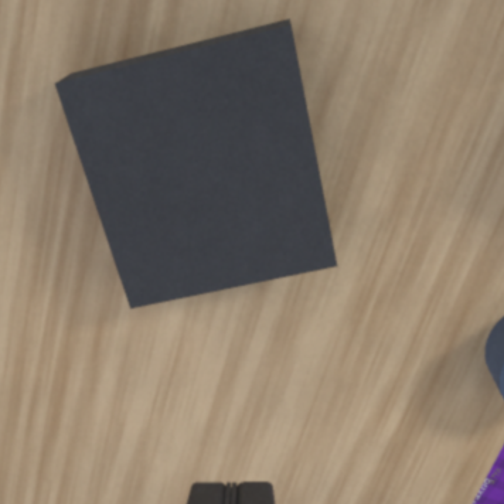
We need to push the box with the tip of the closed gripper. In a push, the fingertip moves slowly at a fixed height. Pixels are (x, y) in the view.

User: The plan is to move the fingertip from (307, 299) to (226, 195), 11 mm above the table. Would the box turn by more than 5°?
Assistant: No
